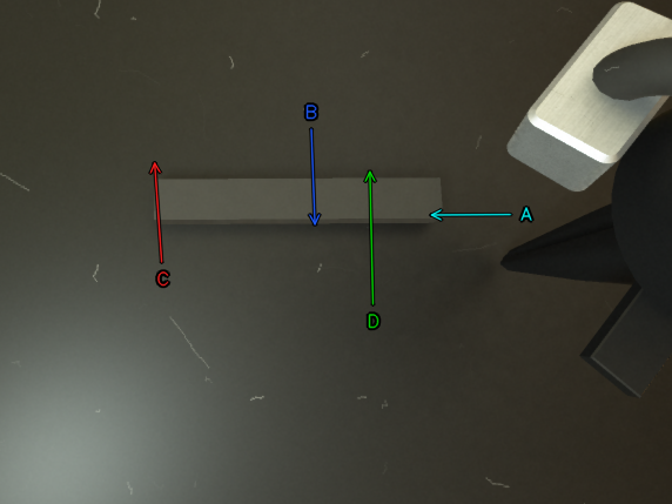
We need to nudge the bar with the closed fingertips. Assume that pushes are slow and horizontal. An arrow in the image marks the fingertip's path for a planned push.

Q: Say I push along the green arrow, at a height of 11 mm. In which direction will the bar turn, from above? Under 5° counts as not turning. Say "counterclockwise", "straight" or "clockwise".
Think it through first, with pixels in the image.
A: The push goes from [373, 304] to [369, 171].
In the image, it goes mostly up.
The center of mass is at [295, 201].
The push's line passes right of the center of mass.
Pushing up, right of the center of mass, turns it counterclockwise.
Answer: counterclockwise
